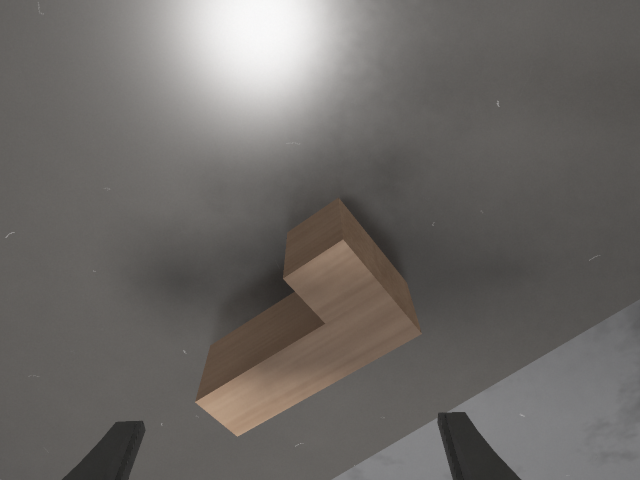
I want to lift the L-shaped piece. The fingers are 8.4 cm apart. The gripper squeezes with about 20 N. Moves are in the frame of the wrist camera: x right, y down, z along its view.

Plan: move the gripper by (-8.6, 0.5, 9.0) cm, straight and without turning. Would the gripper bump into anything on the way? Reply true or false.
true
